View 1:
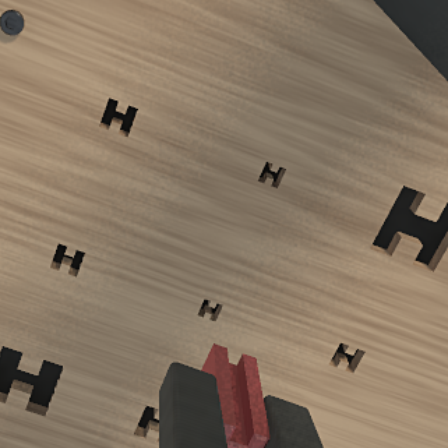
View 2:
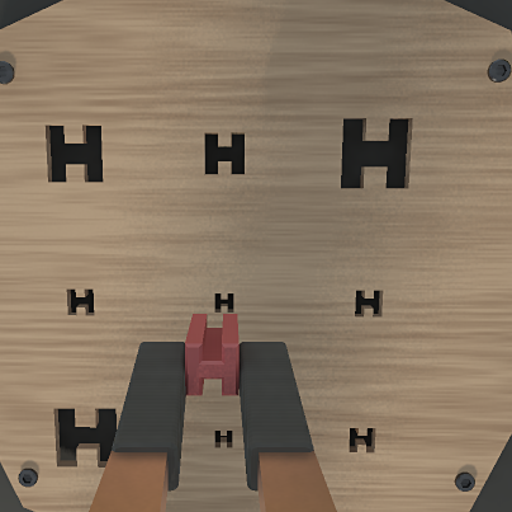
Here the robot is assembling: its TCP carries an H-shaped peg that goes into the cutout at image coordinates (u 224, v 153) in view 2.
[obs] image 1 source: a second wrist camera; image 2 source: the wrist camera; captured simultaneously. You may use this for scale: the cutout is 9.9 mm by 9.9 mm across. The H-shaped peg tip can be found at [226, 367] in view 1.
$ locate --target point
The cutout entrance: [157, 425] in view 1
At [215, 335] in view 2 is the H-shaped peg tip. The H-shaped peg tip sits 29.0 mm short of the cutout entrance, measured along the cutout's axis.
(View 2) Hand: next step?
Move the H-shaped peg 2 mm right and 39 mm up in the image. Then push it straight in.
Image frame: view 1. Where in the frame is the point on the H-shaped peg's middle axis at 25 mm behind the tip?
[233, 439]
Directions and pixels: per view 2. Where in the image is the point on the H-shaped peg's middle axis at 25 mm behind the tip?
[212, 364]
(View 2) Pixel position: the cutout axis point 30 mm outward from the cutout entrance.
[223, 149]
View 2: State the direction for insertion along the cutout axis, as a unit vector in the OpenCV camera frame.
[0.02, -0.22, 0.98]
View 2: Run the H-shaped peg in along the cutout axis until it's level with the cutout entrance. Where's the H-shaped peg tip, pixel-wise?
[217, 310]
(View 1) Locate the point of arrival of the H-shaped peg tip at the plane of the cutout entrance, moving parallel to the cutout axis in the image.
[219, 306]
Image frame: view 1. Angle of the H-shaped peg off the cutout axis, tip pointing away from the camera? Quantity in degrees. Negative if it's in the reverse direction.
0
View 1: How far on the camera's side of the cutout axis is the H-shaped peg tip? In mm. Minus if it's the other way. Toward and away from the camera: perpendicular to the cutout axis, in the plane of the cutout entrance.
36
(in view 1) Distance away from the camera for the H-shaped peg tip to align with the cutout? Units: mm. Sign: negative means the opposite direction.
36
